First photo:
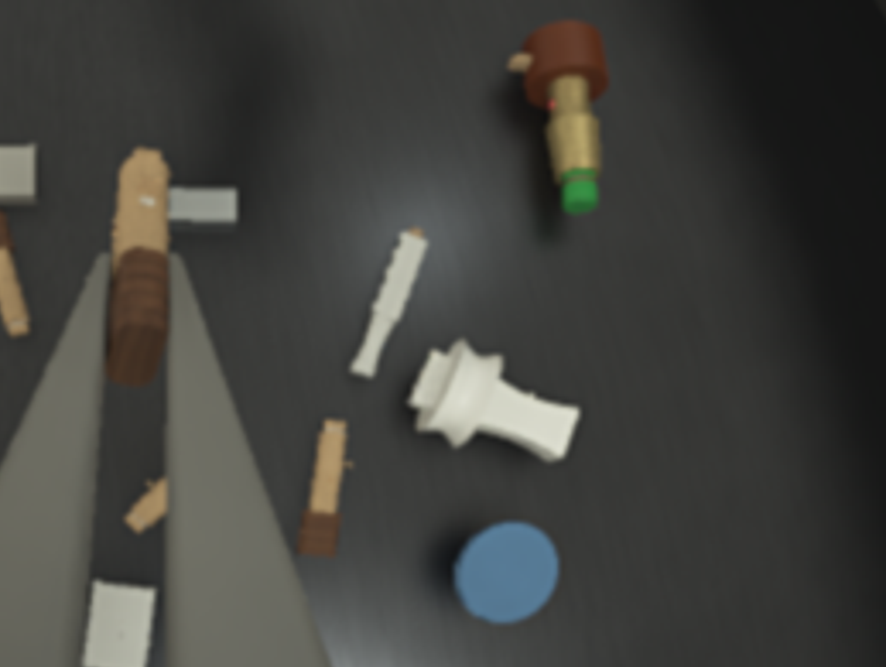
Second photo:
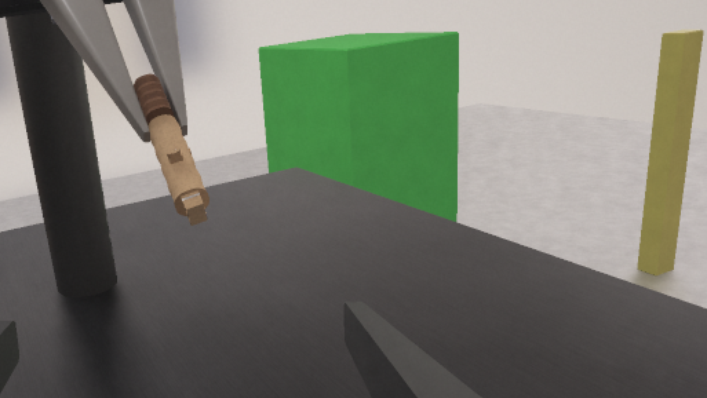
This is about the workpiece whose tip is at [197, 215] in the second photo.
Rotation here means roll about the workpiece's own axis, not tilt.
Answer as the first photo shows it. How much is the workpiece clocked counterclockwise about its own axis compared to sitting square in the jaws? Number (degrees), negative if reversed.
-12
